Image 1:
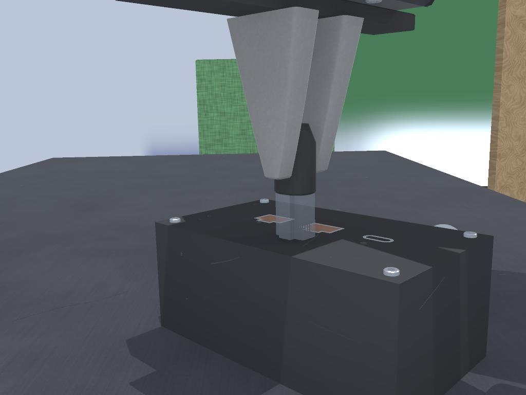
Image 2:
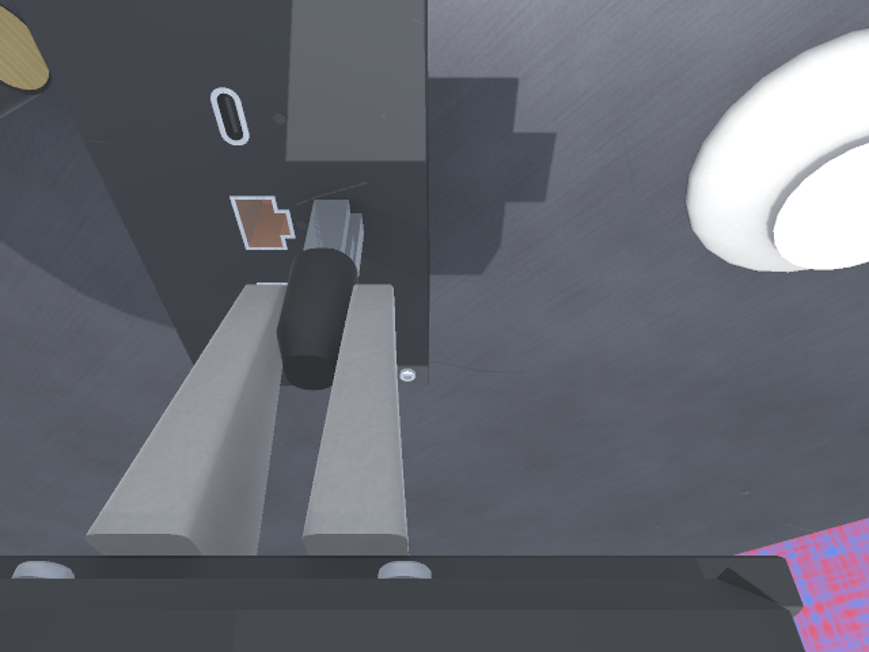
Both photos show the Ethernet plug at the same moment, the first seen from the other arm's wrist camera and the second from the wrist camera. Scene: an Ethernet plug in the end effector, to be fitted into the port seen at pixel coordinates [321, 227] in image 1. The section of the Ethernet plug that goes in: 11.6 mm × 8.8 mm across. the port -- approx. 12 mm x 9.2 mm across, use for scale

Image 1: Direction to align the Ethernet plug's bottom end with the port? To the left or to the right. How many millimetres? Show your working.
Tip at [295, 236], port at [321, 227]
Gap along the axis ≈ 0.2 mm
Pushed straight in, it lands at [295, 236]
Its miss has a component of 26.5 px to the left
Scale that way ≈ 2.88 px/mm
Offset = 26.5 / 2.88 = 9.2 mm
=> Right, 9.2 mm
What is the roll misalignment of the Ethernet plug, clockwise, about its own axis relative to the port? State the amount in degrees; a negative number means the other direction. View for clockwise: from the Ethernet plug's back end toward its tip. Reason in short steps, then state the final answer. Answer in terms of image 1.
Across its tip, its midline runs from [282, 233] to [308, 238]
Matched to the port, that would run from [282, 233] to [308, 238]
So it's rolled about 0°
=> 0
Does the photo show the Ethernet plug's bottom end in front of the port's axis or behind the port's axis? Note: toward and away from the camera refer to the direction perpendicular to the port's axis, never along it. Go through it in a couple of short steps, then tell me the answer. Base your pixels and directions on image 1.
Image 1: tip at [295, 236], port at [321, 227]
Image 2: tip at [335, 222], port at [259, 224]
Let g be the gap along the axis, d the offset away from image 1's camera, and s the offset to the right in image 1
s ≈ -9.2 mm
In image 1 it looks -2.8 mm out along the axis: 0.97 g + 0.24 d + 0.01 s = -2.8
In image 2 it looks -5.0 mm out along the axis: 0.66 g + 0.67 d - 0.33 s = -5.0
Solving: g = 0.2 mm, d = -12.2 mm
=> In front
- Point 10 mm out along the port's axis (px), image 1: [321, 200]
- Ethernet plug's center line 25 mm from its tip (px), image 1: [294, 162]
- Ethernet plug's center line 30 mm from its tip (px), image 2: [315, 336]
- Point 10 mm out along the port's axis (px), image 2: [249, 257]
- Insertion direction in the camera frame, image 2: [0.00, -0.75, 0.66]
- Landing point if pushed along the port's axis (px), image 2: [335, 222]
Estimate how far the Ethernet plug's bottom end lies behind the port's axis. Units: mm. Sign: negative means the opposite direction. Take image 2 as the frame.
-5.7
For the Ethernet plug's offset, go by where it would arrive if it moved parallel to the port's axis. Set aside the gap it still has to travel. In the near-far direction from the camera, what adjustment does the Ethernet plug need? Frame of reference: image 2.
Move it farther from the camera.
